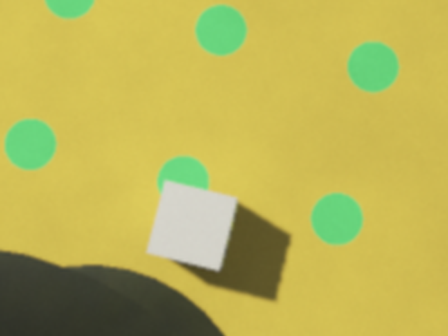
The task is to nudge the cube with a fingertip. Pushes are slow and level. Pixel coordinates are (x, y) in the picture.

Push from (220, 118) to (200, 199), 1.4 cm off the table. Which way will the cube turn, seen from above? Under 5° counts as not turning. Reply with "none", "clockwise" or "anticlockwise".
none
